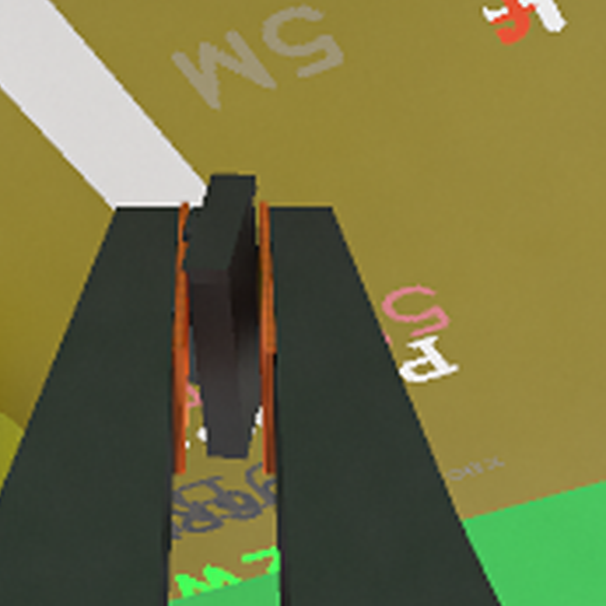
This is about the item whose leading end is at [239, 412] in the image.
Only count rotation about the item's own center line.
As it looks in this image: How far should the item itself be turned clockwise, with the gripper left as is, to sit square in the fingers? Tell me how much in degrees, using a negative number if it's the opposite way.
-10.9
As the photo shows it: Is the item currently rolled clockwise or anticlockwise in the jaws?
clockwise
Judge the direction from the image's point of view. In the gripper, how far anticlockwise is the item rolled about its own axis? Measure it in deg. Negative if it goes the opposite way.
-10.9
